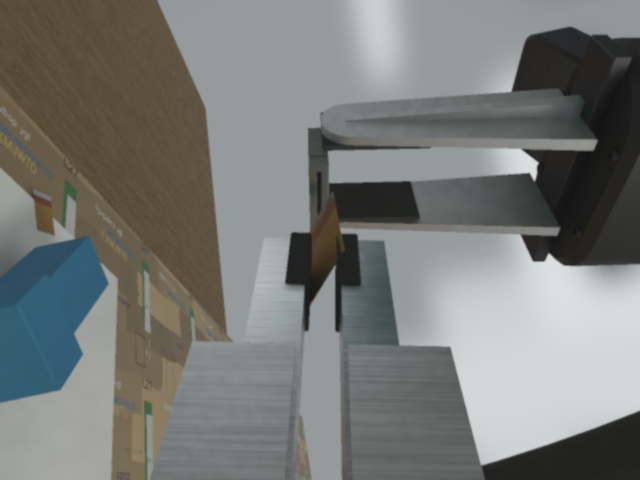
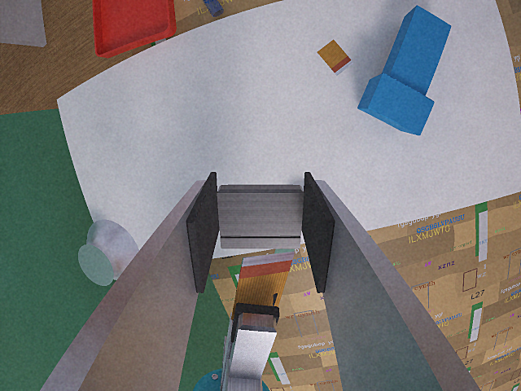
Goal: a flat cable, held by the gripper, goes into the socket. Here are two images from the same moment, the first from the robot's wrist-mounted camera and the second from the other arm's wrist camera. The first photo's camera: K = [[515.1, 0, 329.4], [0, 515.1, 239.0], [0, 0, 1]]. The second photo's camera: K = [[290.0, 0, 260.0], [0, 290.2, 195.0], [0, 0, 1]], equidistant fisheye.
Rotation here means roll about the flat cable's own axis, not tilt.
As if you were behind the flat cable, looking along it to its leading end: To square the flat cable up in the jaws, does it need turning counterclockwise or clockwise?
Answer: counterclockwise

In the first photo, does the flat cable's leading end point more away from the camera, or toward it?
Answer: away

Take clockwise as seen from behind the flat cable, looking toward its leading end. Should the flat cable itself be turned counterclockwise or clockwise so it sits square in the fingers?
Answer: counterclockwise
